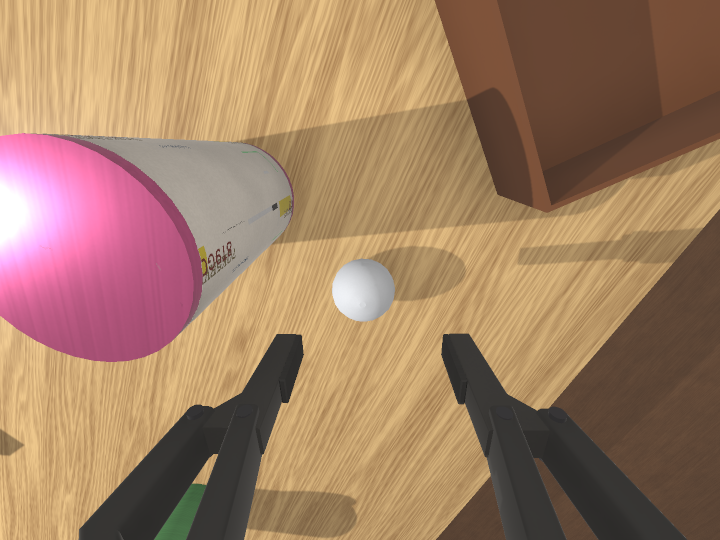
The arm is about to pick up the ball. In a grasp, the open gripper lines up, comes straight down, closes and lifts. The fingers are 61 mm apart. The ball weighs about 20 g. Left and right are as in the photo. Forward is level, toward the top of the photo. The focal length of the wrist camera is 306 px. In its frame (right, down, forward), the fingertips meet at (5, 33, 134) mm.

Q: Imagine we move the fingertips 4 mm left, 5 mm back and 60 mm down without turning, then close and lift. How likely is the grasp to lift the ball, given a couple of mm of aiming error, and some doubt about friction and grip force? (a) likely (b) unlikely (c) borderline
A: c

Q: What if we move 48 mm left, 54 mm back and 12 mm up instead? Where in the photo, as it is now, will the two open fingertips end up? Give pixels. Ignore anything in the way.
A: (206, 452) and (334, 453)

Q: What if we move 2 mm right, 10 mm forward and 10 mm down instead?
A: (310, 314) and (444, 313)

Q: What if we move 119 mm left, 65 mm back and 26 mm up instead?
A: (40, 494) and (171, 496)
